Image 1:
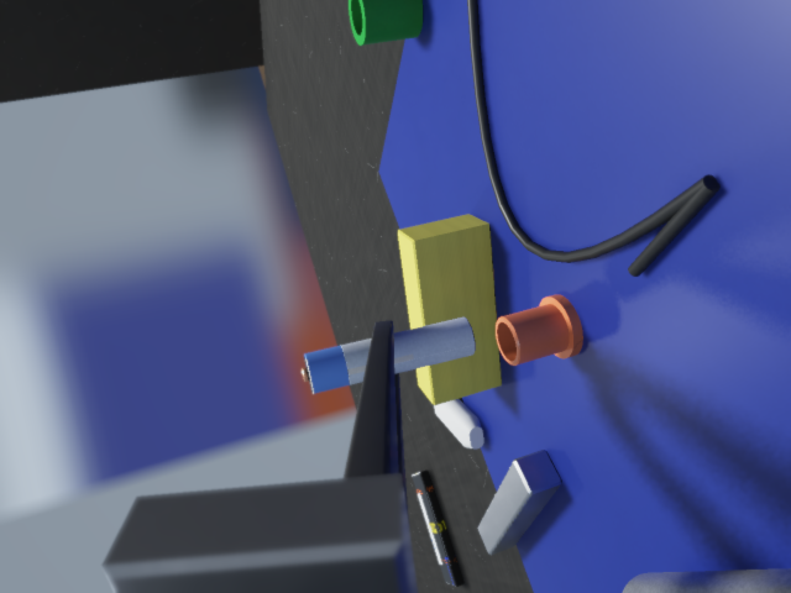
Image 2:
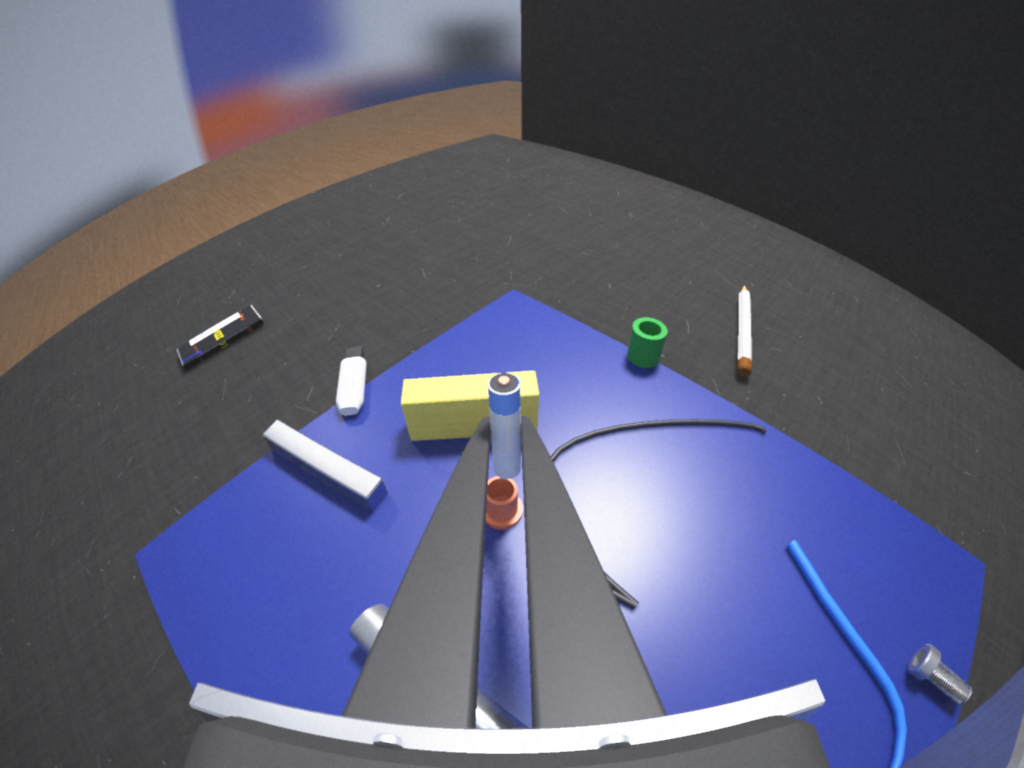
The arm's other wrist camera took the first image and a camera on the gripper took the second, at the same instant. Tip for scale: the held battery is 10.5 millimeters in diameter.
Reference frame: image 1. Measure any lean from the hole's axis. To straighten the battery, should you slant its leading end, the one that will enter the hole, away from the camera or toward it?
away

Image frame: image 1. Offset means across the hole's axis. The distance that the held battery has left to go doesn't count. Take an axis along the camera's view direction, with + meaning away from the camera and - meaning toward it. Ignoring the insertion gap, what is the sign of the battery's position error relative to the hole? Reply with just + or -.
+

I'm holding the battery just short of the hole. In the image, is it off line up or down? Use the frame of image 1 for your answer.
up

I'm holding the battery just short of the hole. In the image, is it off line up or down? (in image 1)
up

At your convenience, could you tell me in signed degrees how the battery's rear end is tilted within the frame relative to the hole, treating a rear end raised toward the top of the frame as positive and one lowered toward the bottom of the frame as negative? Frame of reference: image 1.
+2°

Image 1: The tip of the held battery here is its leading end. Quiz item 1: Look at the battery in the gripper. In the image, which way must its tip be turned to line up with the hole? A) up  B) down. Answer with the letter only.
A
